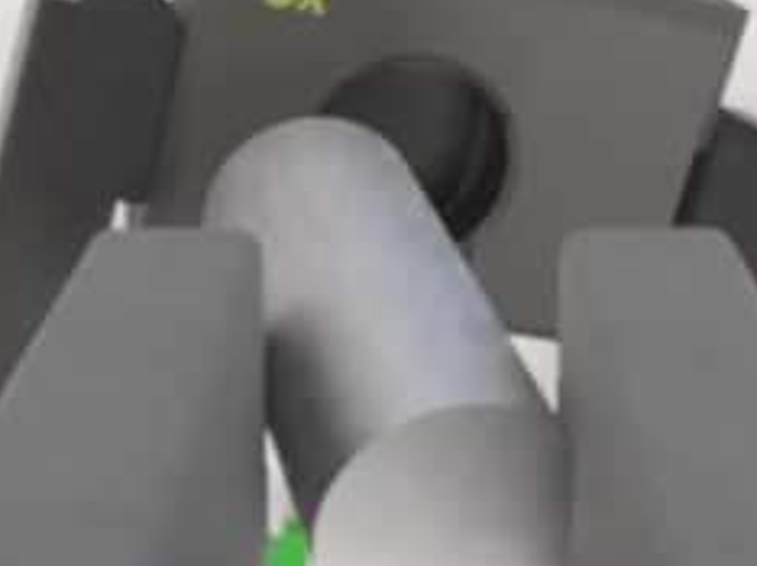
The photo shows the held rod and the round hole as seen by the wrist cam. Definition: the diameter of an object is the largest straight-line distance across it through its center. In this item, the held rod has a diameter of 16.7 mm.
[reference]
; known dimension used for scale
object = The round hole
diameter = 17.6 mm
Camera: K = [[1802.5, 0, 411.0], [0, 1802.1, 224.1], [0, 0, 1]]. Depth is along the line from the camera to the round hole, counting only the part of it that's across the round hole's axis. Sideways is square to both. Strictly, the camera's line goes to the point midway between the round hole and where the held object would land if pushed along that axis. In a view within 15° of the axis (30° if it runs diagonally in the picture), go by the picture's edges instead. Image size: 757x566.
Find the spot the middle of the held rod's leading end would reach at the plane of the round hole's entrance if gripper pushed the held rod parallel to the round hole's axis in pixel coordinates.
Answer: (294, 177)
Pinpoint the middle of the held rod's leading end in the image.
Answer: (310, 217)
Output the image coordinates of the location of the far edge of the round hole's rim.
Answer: (451, 252)
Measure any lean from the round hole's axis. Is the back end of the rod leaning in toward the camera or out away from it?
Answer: away
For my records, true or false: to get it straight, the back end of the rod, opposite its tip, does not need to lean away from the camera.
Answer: True
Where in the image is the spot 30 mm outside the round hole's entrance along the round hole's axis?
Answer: (495, 309)
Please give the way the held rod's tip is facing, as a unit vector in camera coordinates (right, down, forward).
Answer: [-0.25, -0.44, 0.86]
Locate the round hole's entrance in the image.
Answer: (408, 166)
